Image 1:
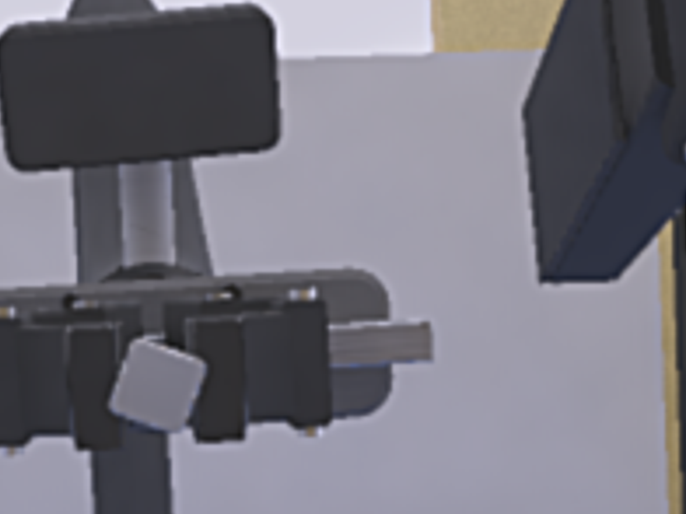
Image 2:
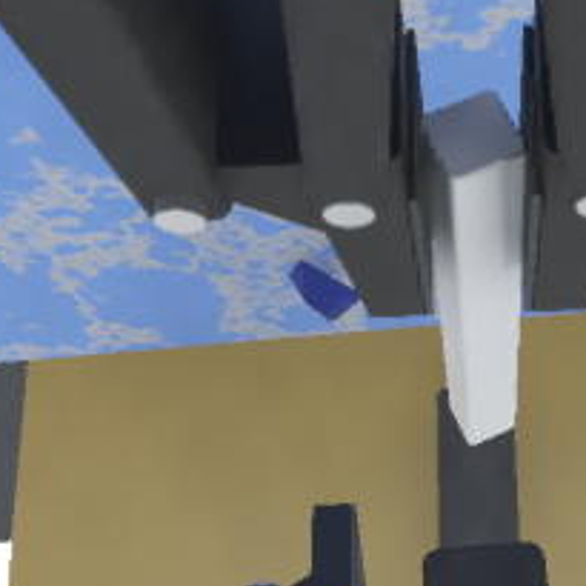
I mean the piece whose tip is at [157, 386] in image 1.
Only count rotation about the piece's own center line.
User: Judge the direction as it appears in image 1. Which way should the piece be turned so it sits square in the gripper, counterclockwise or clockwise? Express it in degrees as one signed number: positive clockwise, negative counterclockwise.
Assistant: -23
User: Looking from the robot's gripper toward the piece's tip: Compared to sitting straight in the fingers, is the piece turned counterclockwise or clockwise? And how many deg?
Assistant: 23° counterclockwise
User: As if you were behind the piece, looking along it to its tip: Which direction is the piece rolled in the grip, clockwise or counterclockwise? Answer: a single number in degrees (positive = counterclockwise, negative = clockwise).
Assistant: 23
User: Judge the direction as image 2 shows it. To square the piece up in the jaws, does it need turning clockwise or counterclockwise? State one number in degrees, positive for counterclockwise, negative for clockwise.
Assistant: -23
